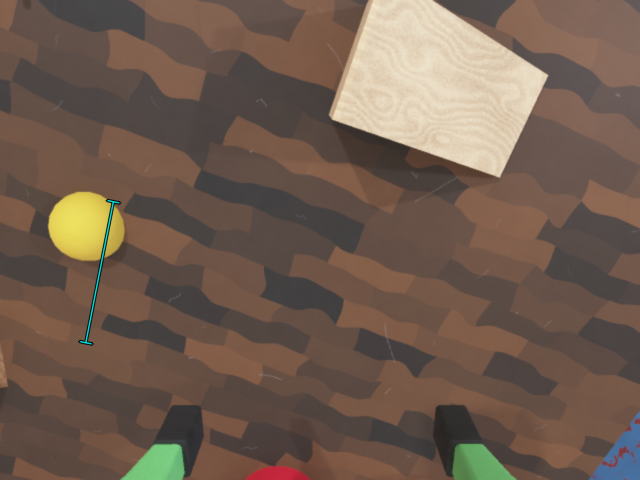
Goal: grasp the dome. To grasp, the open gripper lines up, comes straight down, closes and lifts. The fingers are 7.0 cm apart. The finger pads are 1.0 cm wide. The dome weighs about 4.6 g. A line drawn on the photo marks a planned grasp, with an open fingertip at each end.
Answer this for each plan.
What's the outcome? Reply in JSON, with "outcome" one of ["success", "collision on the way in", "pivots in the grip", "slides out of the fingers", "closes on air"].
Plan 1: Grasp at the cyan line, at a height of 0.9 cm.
{"outcome": "slides out of the fingers"}
